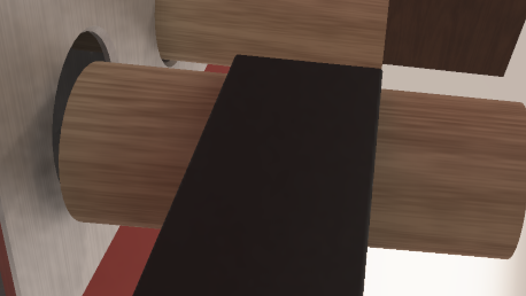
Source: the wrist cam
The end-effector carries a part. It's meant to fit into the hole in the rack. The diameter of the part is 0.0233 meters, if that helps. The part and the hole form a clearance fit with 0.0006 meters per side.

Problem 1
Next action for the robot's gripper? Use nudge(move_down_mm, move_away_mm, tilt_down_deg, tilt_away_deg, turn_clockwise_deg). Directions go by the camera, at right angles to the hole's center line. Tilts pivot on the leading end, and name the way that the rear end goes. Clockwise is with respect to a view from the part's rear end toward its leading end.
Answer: nudge(-4.0, 3.4, 0, 0, 0)
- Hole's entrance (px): [90, 113]
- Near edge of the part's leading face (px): [59, 139]
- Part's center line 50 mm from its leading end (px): [436, 173]
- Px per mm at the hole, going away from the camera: 2.5
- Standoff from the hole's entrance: 2.1 mm
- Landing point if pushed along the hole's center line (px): [78, 140]
